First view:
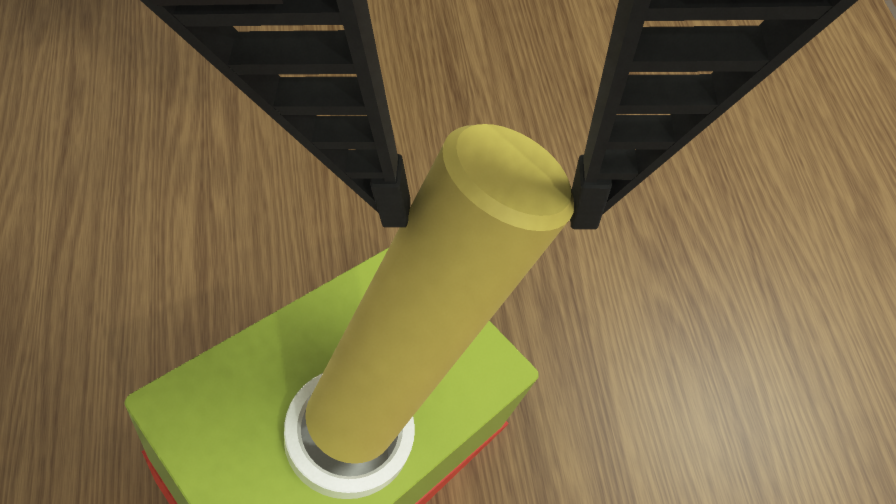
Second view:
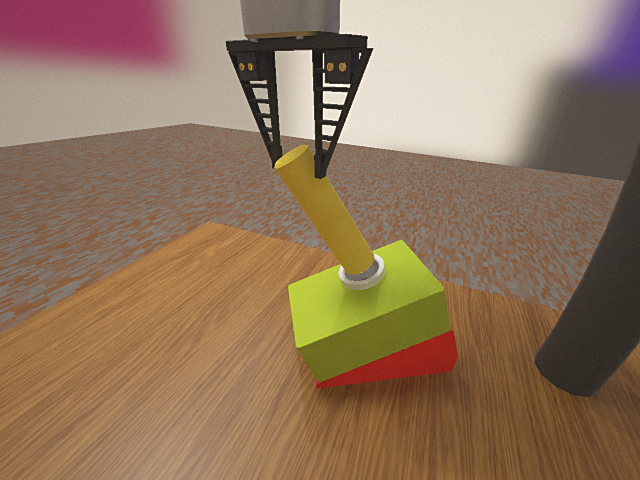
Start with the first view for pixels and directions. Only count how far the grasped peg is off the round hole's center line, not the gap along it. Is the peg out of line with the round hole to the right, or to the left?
left
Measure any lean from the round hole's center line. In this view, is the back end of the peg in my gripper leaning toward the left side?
No
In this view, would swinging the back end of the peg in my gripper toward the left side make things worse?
No
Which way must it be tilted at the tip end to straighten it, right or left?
right
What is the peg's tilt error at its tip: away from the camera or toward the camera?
The tip is off by 6.1° toward the camera.
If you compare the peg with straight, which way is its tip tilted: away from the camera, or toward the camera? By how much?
Toward the camera, 6.1 degrees
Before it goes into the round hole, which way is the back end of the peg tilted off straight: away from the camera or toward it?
The back end is tilted 6.1° away from the camera.
